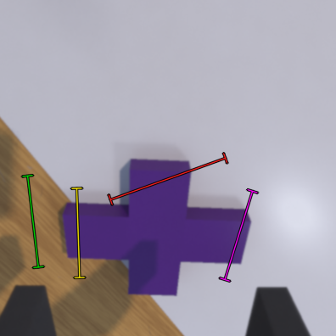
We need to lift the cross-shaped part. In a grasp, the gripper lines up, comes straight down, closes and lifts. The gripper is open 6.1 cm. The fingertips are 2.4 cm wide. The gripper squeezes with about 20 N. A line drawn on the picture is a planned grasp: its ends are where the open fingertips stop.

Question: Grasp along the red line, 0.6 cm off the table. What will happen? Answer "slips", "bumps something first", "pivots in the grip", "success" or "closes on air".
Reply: bumps something first
